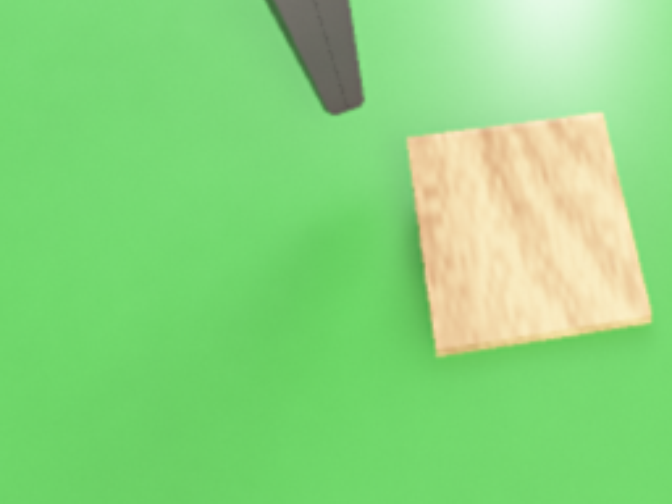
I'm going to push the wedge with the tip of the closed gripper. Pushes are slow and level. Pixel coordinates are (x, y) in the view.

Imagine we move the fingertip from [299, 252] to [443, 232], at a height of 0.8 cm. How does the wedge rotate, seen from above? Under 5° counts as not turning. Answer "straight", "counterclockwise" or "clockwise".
straight
